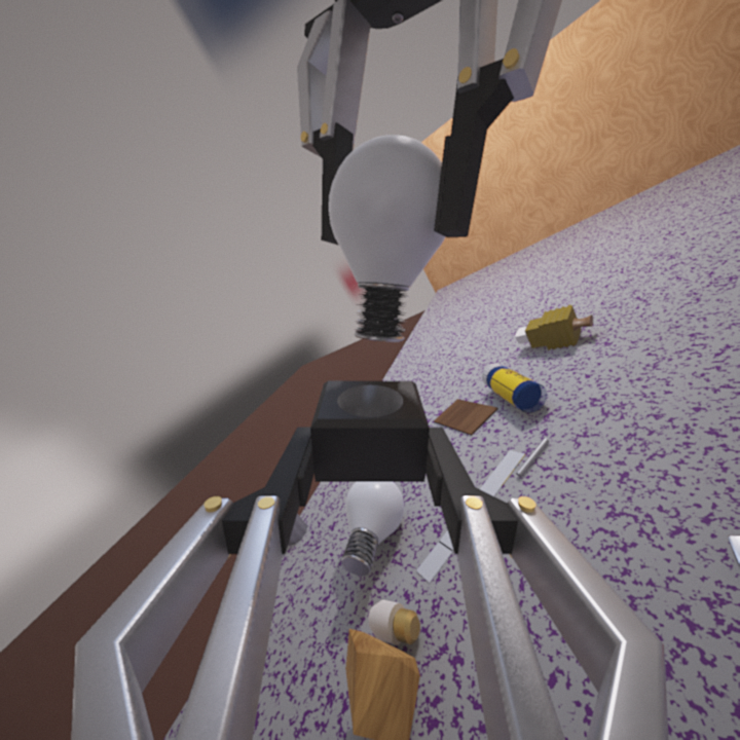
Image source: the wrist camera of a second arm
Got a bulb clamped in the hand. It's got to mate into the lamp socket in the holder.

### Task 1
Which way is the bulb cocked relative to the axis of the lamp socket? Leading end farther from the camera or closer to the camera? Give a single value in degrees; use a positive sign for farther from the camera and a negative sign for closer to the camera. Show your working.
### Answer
If it were straight, the bulb would be seen about 72° from end-on
It's seen about 84° from end-on
Its rear end leans 84 - 72 = 12° farther from the camera, so its leading end points closer to the camera
Answer: -12

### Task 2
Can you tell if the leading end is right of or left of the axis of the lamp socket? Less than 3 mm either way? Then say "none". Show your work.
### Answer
Leading end at [378, 338], lamp socket at [370, 399]
Gap along the axis ≈ 15.4 mm
Pushed straight in, it lands at [378, 366]
Its miss has a component of 8.0 px right
Scale that way ≈ 2.14 px/mm
Offset = 8.0 / 2.14 = 3.7 mm
Answer: right

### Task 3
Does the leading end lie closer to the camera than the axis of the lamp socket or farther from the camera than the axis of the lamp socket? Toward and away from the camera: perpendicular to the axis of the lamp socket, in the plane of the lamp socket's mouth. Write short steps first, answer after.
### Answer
Leading end at [378, 338], lamp socket at [370, 399]
Gap along the axis ≈ 15.4 mm
Pushed straight in, it lands at [378, 366]
Its miss has a component of 32.5 px farther from the camera
Scale that way ≈ 0.93 px/mm
Offset = 32.5 / 0.93 = 34.9 mm
Answer: farther

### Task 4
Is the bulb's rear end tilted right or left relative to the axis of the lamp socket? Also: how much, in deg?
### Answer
right, 5°

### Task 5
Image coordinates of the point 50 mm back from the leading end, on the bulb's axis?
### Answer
[388, 231]

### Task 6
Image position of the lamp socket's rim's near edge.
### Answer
[369, 417]

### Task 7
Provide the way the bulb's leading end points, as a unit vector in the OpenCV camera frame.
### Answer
[-0.08, 0.98, 0.20]
